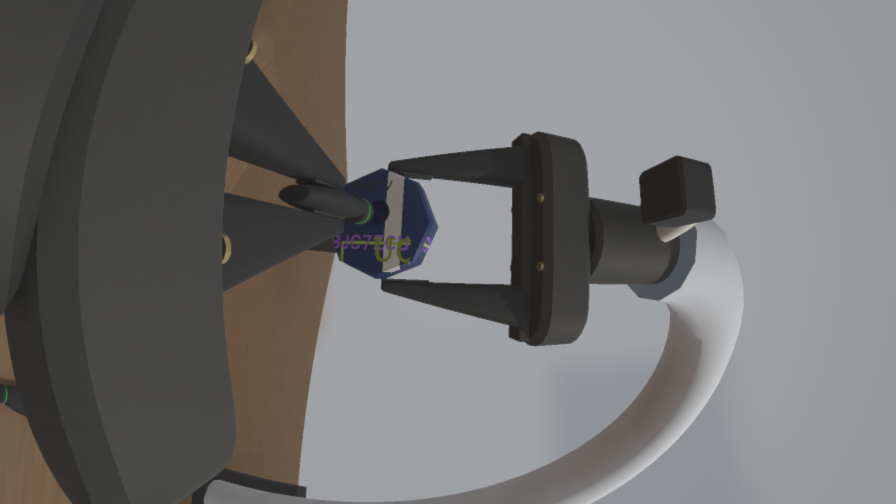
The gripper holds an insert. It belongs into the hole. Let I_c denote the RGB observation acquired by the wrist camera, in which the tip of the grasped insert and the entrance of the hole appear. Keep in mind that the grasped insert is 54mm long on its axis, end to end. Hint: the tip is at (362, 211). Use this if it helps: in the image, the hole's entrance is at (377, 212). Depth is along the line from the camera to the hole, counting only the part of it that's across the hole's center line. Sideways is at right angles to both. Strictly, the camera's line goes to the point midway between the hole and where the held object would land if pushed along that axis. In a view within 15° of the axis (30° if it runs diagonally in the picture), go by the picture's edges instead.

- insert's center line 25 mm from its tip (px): (336, 204)
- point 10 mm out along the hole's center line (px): (369, 207)
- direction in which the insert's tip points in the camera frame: [0.14, -0.01, 0.99]
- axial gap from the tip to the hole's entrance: 6.0 mm
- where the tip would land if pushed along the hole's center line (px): (367, 214)
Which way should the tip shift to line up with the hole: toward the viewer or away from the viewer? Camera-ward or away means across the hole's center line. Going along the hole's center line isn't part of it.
toward
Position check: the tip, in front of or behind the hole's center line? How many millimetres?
behind, 3.8 mm
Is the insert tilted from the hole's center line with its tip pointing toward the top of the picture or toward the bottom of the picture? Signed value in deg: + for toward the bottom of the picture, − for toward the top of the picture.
-5
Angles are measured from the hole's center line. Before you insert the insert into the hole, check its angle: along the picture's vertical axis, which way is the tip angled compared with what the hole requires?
Up
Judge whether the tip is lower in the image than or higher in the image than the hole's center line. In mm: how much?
lower, 3.1 mm
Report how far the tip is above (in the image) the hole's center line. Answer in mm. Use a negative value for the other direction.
-3.1
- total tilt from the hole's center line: 5°
